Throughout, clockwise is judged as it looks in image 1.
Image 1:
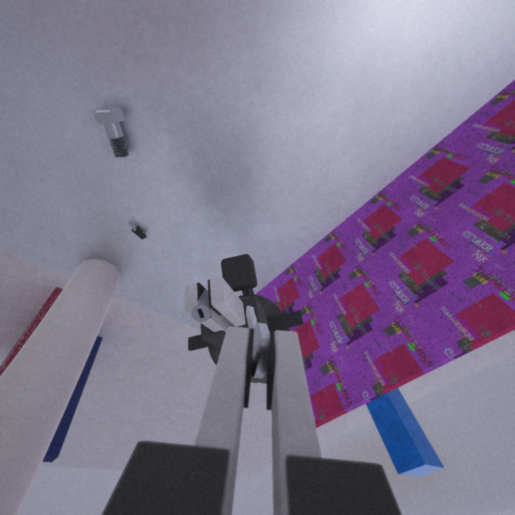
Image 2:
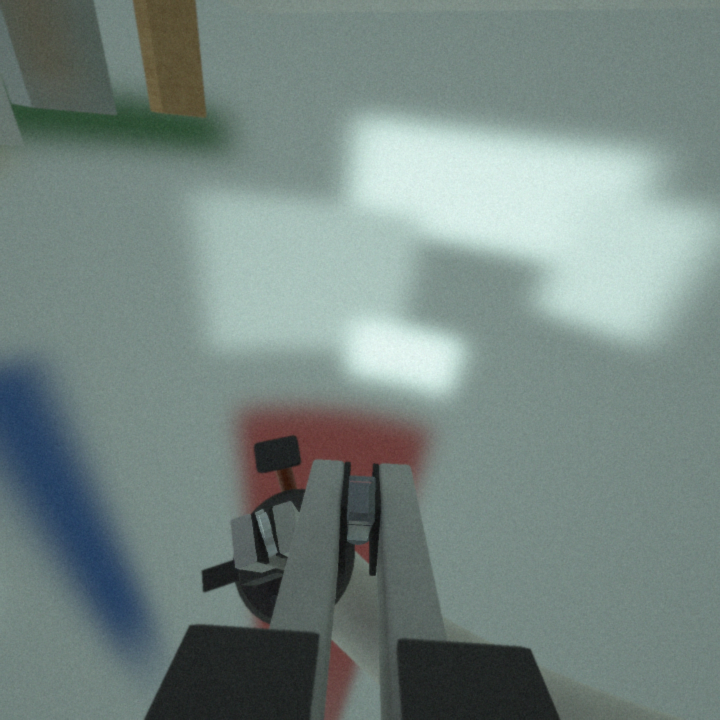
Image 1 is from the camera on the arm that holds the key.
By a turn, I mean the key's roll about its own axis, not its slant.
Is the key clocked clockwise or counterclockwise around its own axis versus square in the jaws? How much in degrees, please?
clockwise, 9°
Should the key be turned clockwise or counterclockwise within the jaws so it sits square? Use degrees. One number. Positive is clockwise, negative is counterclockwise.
-9
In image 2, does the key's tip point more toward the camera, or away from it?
toward
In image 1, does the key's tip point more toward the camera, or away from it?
away
